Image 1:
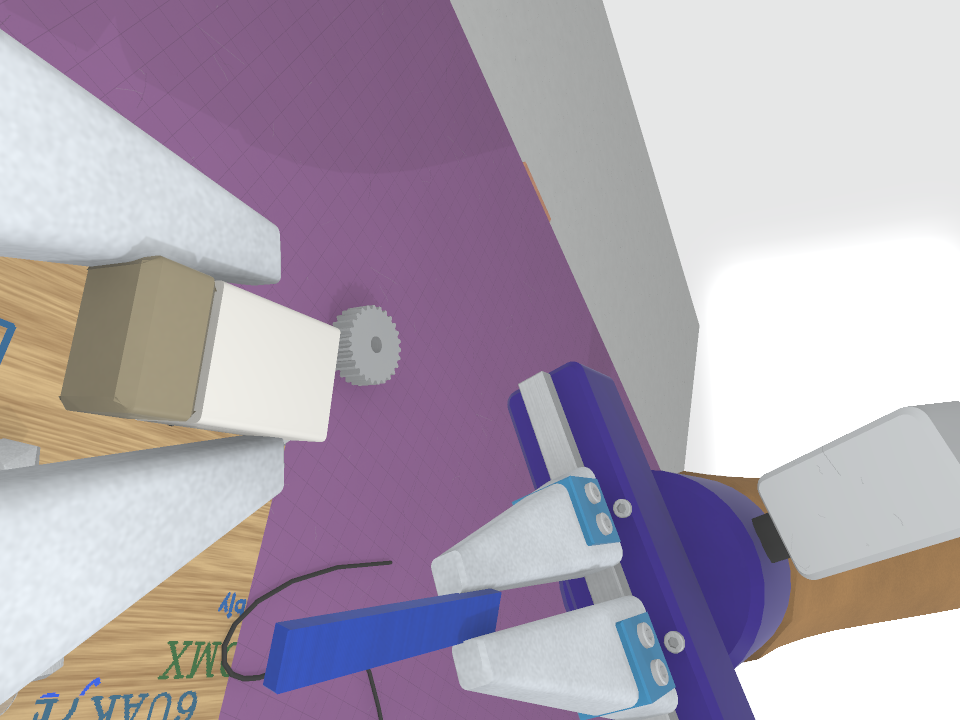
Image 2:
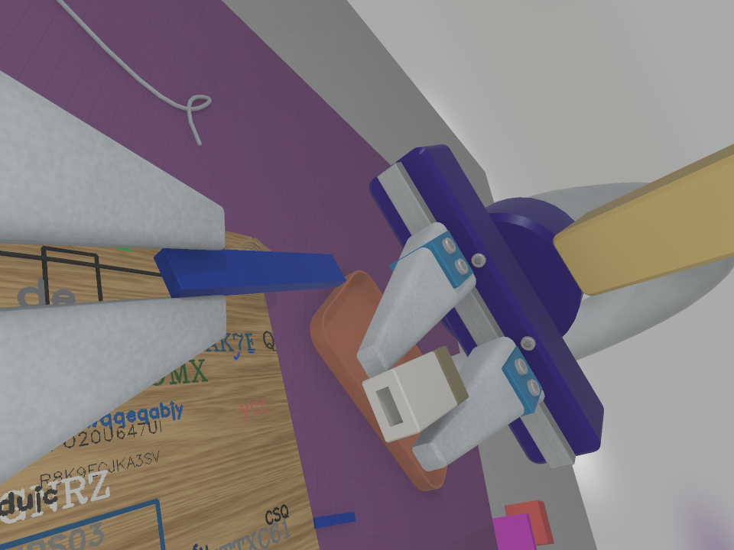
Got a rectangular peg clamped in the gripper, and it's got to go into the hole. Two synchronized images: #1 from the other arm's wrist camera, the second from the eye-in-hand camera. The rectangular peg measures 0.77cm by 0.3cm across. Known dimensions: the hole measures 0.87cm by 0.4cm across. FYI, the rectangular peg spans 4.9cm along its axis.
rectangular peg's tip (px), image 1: (275, 658)
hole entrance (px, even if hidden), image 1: (304, 384)
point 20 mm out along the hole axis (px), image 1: (387, 406)
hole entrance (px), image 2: (389, 406)
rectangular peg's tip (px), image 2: (335, 270)
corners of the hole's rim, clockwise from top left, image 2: (375, 391), (388, 386), (403, 422), (390, 426)
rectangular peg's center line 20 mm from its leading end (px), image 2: (285, 271)
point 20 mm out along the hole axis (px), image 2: (334, 437)
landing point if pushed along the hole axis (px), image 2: (336, 270)
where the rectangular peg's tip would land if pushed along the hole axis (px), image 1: (272, 658)
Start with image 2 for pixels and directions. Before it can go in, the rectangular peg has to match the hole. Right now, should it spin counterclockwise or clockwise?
clockwise
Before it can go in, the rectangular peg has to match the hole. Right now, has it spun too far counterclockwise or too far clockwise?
counterclockwise
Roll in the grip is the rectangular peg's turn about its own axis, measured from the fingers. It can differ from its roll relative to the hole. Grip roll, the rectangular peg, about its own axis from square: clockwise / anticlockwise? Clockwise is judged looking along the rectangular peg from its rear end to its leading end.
anticlockwise
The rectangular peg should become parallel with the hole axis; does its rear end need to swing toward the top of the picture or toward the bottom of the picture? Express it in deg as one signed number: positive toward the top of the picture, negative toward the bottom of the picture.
-1
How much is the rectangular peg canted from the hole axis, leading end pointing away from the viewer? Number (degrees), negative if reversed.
+9
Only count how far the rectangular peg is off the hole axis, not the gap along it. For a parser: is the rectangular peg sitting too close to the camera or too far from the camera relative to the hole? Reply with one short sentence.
It is too far from the camera.
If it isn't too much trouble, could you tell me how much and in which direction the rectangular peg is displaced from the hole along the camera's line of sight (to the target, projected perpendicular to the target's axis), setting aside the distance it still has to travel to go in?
3.3 mm away from the camera
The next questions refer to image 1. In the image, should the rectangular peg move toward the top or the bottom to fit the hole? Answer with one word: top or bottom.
top
